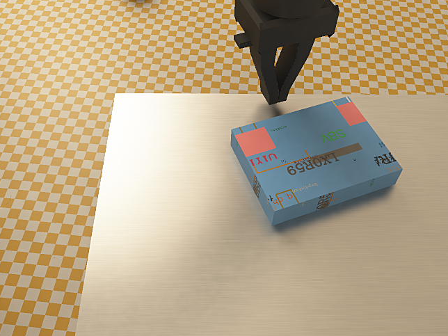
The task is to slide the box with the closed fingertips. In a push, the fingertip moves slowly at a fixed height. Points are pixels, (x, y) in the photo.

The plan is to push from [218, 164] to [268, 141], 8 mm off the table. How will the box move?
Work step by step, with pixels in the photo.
In the photo, it goes mostly right.
The center of mass is at [312, 156].
The push's line passes above the center of mass.
Pushing right, above the center of mass, turns it clockwise.
Answer: It slides, and turns clockwise by about 15° (seen from above).
